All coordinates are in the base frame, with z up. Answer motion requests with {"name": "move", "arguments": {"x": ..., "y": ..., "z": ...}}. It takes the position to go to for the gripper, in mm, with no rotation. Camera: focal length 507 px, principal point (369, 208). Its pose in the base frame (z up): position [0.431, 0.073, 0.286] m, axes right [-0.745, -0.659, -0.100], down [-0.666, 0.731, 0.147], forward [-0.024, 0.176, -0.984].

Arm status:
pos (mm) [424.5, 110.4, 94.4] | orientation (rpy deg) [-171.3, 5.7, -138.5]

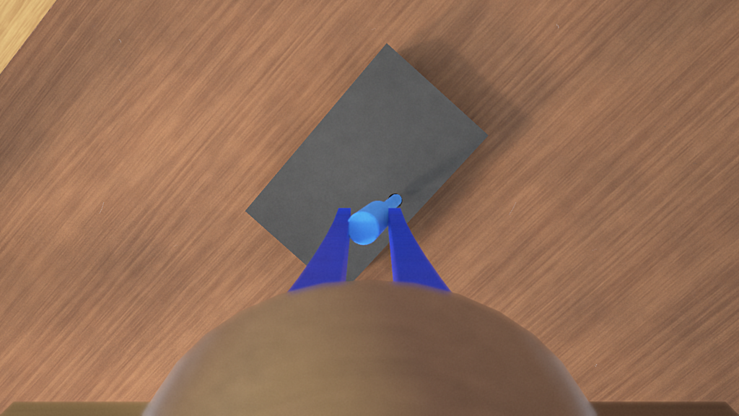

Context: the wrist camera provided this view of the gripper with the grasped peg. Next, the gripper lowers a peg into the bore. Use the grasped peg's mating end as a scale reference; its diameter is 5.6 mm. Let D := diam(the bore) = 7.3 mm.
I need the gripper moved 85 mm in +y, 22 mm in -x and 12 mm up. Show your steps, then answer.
Now at [424.5, 110.4, 94.4]
Move by [-22.0, 85.0, 12.0]
x: 424.5 - 22.0 = 402.5
y: 110.4 + 85.0 = 195.4
z: 94.4 + 12.0 = 106.4
Answer: {"name": "move", "arguments": {"x": 402.5, "y": 195.4, "z": 106.4}}

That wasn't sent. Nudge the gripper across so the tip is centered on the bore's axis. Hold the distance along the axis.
{"name": "move", "arguments": {"x": 424.3, "y": 111.9, "z": 94.4}}
